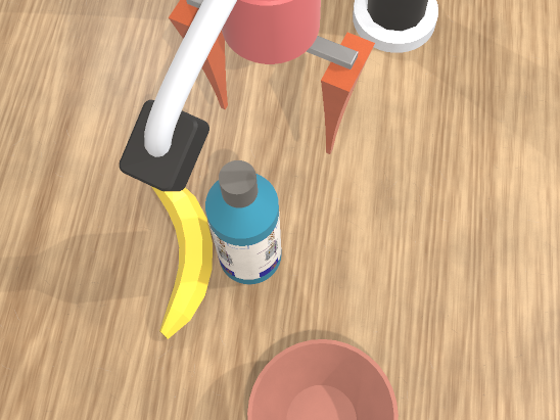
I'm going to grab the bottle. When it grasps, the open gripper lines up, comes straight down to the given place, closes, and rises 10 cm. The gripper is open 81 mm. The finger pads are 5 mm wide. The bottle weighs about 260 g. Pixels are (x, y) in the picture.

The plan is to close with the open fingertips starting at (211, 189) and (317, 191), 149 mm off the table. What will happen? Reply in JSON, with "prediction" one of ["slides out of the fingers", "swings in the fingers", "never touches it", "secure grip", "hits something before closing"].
{"prediction": "secure grip"}
